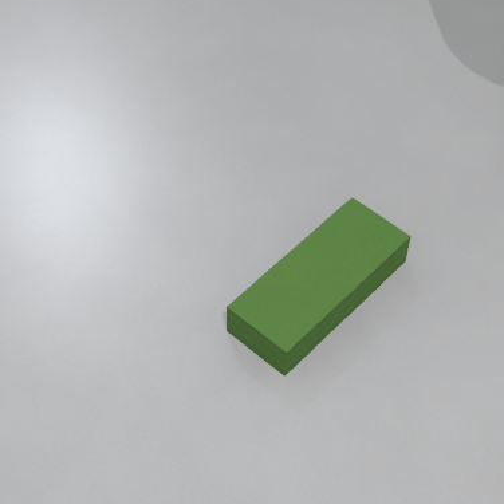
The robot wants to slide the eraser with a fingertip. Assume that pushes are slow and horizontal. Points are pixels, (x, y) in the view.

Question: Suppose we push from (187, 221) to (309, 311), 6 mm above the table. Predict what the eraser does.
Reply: It slides, and turns counterclockwise by about 45° (seen from above).
